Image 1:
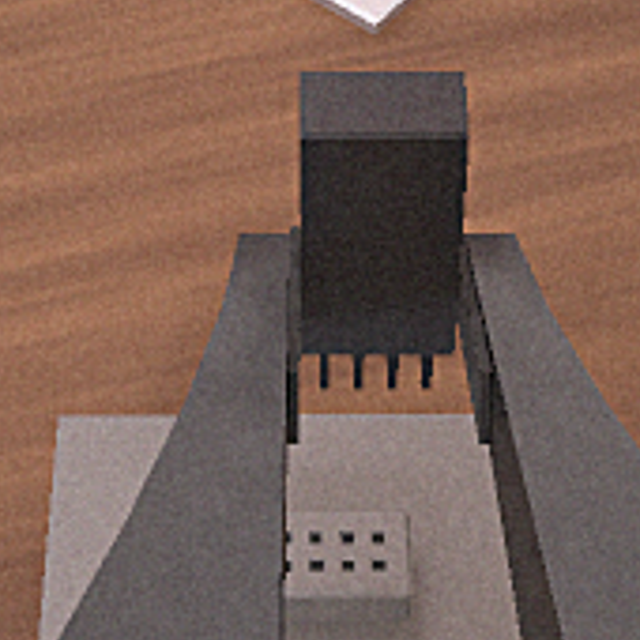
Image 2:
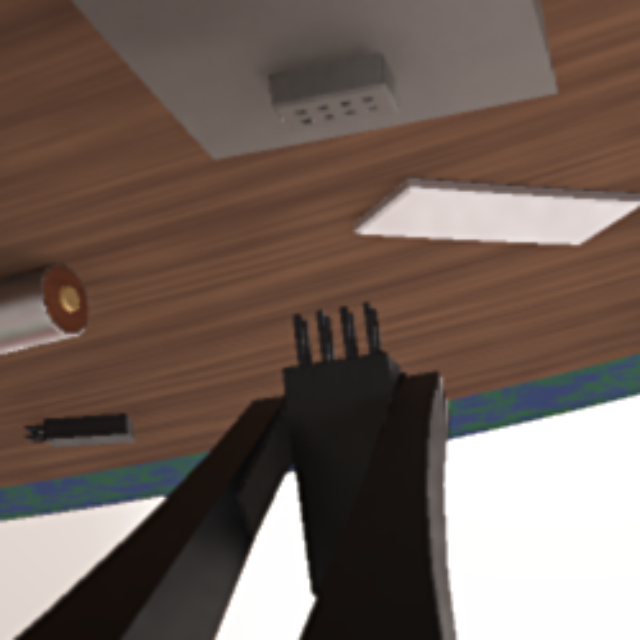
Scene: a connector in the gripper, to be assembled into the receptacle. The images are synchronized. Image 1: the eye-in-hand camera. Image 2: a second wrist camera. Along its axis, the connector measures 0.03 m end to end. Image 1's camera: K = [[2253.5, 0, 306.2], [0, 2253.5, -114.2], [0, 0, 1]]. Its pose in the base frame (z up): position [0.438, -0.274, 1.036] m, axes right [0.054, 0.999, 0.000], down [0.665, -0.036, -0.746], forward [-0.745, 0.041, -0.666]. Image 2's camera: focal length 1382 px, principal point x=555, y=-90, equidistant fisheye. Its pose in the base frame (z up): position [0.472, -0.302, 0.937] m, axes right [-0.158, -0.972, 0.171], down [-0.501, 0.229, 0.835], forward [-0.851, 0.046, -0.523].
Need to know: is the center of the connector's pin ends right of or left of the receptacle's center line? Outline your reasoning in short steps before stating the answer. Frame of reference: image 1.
Tip at x=374, y=372, receptacle at x=332, y=550
Gap along the axis ≈ 22.5 mm
Pushed straight in, it lands at x=369, y=537
Its miss has a component of 36.5 px right
Scale that way ≈ 12.2 px/mm
Offset = 36.5 / 12.2 = 3.0 mm
Answer: right

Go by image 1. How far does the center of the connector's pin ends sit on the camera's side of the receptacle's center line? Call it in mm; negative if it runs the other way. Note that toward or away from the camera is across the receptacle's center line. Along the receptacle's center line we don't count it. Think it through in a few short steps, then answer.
Image 1: tip at x=374, y=372, receptacle at x=332, y=550
Image 2: tip at x=334, y=312, receptacle at x=336, y=111
Let g be the gap along the axis, d the offset away from image 1's camera, and s the offset to the right in image 1
s ≈ 3.0 mm
In image 1 it looks 13.0 mm out along the axis: 0.53 g + 0.85 d - 0.01 s = 13.0
In image 2 it looks 21.2 mm out along the axis: 0.91 g + 0.41 d + 0.07 s = 21.2
Solving: g = 22.5 mm, d = 1.3 mm
Answer: -1.3

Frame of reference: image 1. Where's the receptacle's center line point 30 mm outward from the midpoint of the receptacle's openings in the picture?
x=335, y=324

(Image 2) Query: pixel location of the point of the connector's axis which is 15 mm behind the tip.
x=352, y=449

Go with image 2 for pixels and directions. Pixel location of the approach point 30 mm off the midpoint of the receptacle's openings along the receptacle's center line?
x=368, y=373

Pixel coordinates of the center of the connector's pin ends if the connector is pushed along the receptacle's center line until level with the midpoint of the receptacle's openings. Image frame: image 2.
x=313, y=120
